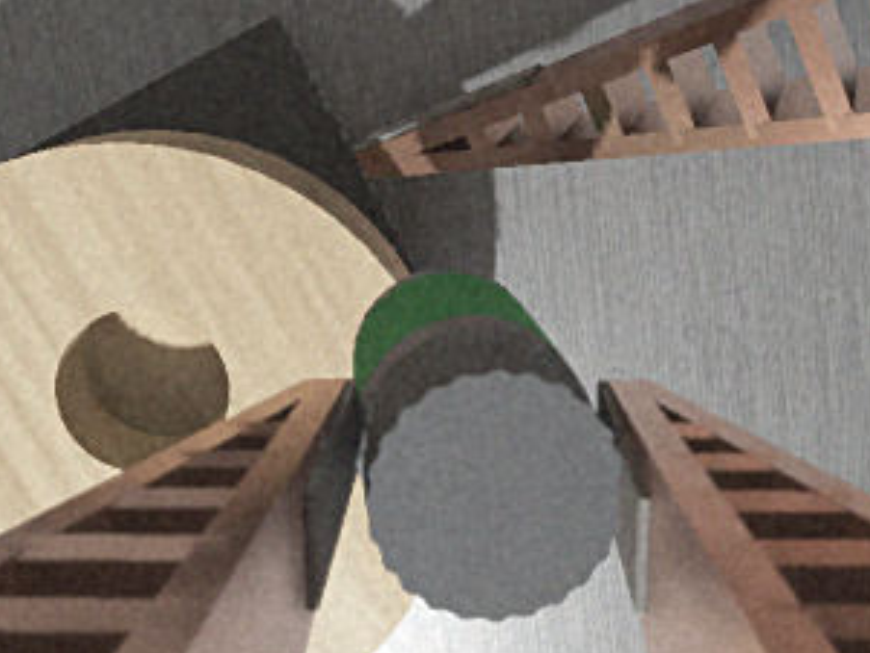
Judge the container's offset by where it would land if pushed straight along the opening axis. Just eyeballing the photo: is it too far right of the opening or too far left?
It's too far right.
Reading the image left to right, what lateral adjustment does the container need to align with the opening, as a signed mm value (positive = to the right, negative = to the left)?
-37.6 mm
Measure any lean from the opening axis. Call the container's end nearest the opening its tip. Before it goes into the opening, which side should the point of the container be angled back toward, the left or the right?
It should be angled back toward the right.
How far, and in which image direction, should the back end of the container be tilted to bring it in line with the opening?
2° to the left
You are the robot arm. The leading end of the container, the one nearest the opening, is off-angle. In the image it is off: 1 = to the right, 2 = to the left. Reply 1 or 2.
2
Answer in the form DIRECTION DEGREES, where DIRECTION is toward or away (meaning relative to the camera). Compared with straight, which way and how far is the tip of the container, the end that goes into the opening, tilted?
away 2
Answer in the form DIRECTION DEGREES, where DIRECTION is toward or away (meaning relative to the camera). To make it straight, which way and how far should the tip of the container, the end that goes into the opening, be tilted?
toward 2
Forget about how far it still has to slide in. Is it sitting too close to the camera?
Yes
